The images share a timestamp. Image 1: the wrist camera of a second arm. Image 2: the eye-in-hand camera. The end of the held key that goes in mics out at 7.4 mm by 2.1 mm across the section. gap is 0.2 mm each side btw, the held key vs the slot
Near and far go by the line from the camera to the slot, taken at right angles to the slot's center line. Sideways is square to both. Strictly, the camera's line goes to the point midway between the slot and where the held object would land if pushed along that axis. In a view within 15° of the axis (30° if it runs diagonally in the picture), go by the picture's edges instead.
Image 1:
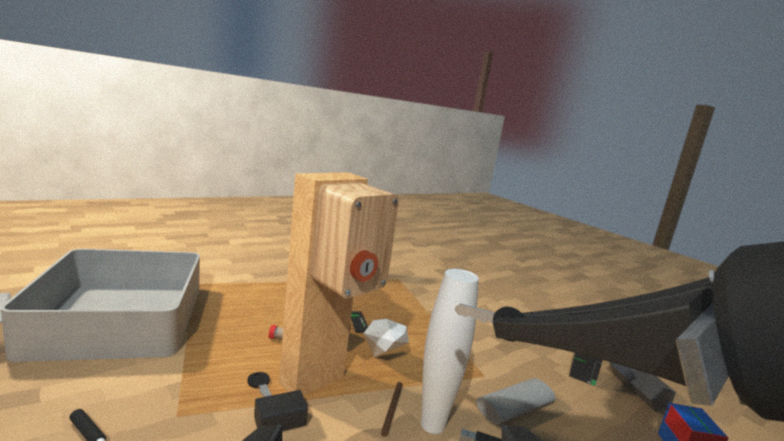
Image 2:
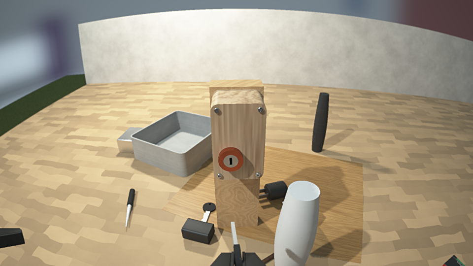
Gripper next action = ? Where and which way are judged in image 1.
Swing the held key's rear end 10 degrees toward the bottom of the picture, pivoting on its tip. Move the held key 3.1 mm toward the bottom of the picture and 2.3 mm to the far side. Then slide it straight in.
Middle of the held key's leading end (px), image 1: [455, 308]
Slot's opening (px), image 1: [367, 267]
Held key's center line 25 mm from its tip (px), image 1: [492, 319]
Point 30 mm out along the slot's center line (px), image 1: [395, 282]
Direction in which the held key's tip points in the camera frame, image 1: [-0.76, -0.12, 0.64]
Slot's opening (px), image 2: [230, 161]
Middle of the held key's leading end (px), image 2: [232, 223]
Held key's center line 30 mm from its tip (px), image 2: [236, 255]
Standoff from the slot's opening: 81.1 mm
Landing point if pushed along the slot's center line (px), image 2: [230, 157]
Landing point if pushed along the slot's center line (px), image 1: [367, 262]
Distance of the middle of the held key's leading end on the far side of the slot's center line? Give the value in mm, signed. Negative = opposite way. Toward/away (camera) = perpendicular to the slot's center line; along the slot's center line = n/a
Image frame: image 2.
-3.8
